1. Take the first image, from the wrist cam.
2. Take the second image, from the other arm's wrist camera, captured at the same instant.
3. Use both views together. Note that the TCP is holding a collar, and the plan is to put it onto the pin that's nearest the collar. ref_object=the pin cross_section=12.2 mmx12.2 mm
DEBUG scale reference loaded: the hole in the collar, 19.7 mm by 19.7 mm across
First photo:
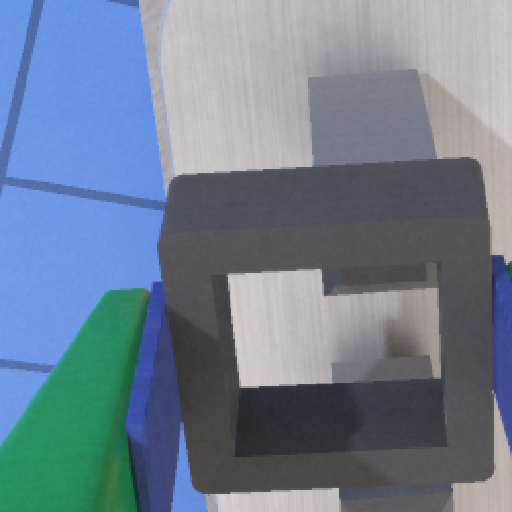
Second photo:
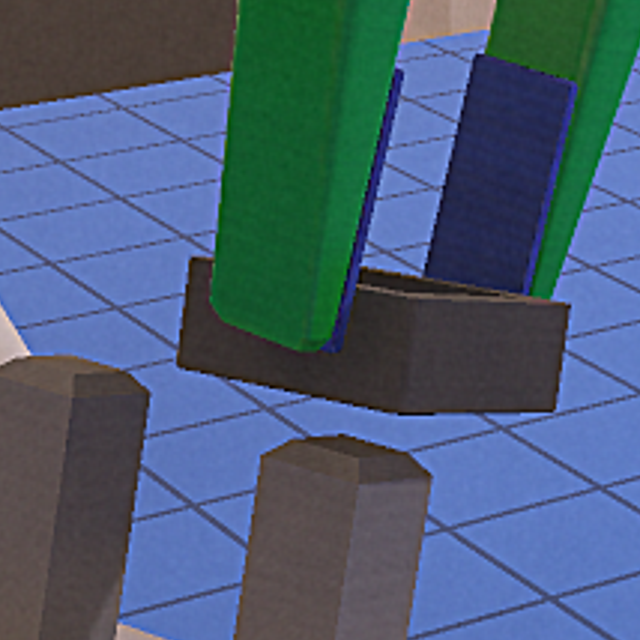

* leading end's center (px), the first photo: (334, 297)
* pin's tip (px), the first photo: (382, 246)
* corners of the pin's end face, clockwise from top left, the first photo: (337, 211), (423, 204), (426, 280), (342, 287)
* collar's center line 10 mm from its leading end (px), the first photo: (333, 356)
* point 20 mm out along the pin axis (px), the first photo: (397, 352)
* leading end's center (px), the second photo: (367, 390)
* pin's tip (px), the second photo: (350, 445)
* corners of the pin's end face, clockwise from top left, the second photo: (292, 438), (343, 433), (408, 452), (358, 458)
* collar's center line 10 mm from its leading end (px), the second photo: (381, 291)
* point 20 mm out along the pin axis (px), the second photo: (381, 246)
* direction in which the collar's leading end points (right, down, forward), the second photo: [-0.14, 0.99, 0.07]
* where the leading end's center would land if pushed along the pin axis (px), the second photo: (360, 436)
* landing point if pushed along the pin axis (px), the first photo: (332, 274)

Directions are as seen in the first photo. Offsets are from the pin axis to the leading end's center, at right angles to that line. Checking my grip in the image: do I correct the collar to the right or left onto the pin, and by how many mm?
Right, 5.1 mm

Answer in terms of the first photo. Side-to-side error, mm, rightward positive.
-5.1 mm

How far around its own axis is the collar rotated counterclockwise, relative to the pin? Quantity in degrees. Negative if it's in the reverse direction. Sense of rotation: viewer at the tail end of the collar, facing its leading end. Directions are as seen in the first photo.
0

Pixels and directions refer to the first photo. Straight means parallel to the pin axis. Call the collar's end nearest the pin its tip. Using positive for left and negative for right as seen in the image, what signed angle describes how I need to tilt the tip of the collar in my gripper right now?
3°

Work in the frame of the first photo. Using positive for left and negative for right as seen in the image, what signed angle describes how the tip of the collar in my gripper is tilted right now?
-3°

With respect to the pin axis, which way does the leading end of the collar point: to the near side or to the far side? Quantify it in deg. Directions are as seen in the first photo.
3 degrees to the near side

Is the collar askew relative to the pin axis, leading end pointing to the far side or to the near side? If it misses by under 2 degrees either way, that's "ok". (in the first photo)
near side

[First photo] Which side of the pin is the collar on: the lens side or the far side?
the far side

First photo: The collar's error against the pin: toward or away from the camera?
Away

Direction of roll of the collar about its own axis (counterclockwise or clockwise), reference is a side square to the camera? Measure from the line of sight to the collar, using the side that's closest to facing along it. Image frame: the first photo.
counterclockwise
